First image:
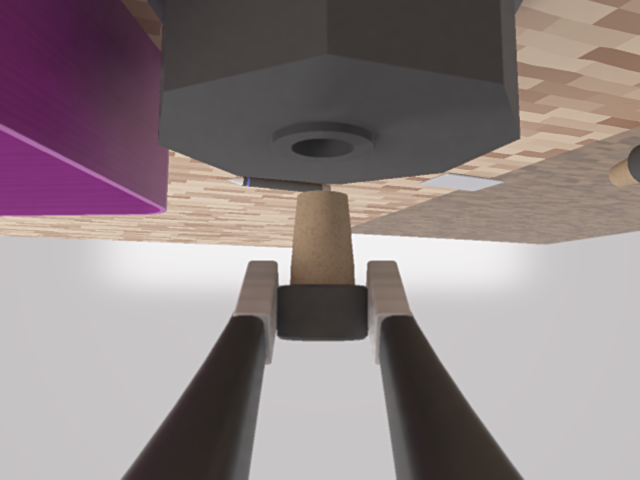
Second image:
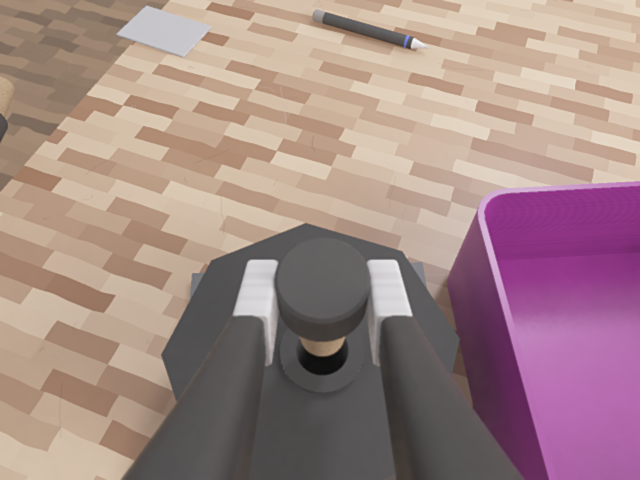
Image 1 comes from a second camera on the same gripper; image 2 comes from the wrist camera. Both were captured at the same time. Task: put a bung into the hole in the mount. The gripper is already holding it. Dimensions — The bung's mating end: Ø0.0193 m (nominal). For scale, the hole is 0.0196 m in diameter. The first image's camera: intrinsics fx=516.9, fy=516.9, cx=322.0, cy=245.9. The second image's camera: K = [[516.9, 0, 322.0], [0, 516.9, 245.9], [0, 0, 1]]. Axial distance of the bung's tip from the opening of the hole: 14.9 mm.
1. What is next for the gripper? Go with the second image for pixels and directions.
It's lined up and straight, so slide it straight in.
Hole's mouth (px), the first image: [322, 148]
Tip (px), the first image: [322, 196]
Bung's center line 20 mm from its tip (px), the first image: [322, 261]
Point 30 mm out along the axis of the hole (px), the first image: [322, 245]
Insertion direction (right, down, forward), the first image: [0.00, -0.99, 0.12]
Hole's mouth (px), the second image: [322, 349]
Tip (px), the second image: [322, 334]
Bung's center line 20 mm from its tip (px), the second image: [322, 310]
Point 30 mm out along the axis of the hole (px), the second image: [322, 317]
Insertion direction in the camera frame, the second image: [0.00, 0.52, 0.85]
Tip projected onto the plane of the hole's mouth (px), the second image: [322, 349]
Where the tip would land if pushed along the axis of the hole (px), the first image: [322, 148]
